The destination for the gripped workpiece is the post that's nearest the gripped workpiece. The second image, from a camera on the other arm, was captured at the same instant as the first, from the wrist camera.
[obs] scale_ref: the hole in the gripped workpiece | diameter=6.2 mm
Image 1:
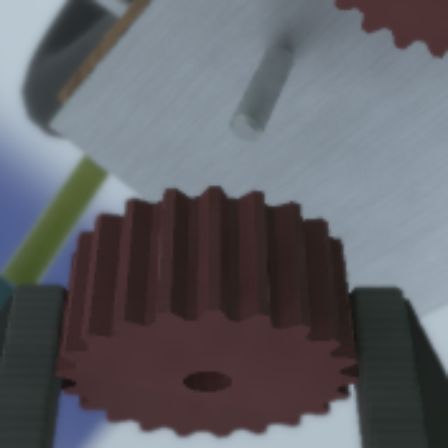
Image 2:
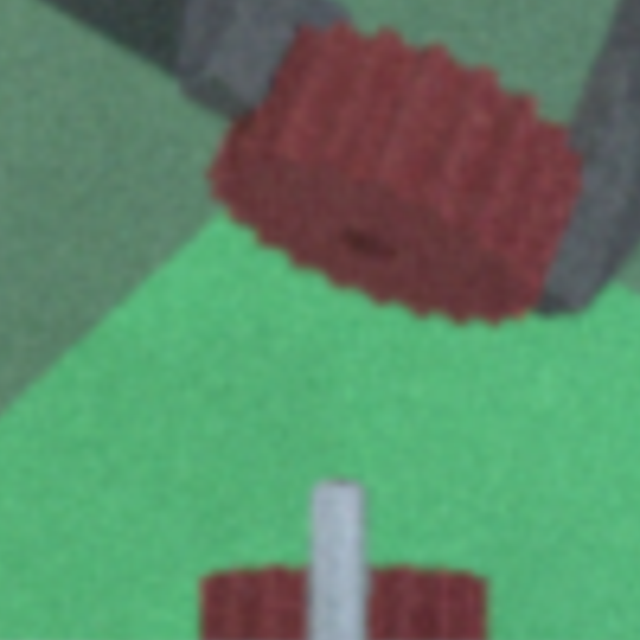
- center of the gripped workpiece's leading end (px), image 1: (208, 263)
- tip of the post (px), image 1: (244, 132)
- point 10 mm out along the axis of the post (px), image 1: (224, 174)
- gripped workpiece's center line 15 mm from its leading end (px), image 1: (207, 372)
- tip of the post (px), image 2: (339, 481)
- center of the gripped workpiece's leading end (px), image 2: (368, 245)
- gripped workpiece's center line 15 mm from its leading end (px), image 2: (417, 129)
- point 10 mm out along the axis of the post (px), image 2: (339, 387)
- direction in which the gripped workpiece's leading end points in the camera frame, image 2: [-0.38, 0.91, -0.13]
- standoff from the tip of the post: 26.3 mm
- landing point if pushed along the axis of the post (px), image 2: (368, 484)
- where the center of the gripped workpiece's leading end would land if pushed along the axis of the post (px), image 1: (264, 138)
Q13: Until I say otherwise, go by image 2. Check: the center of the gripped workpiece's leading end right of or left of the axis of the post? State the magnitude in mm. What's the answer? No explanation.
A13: right, 3.1 mm
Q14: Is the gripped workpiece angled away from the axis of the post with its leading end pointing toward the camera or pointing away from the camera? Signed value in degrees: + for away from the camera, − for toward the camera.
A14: -3
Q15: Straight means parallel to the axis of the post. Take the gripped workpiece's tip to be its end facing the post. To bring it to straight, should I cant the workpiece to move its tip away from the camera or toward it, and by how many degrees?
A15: Tip away from the camera, 3°
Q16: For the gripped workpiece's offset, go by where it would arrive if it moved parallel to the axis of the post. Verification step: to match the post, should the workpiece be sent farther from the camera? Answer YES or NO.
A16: NO
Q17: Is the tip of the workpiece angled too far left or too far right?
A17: Too far left
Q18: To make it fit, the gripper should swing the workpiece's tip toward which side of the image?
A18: Right
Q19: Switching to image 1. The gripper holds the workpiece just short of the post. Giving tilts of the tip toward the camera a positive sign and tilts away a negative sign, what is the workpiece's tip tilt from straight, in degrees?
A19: +4°
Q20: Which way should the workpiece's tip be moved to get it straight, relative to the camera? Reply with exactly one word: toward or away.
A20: away
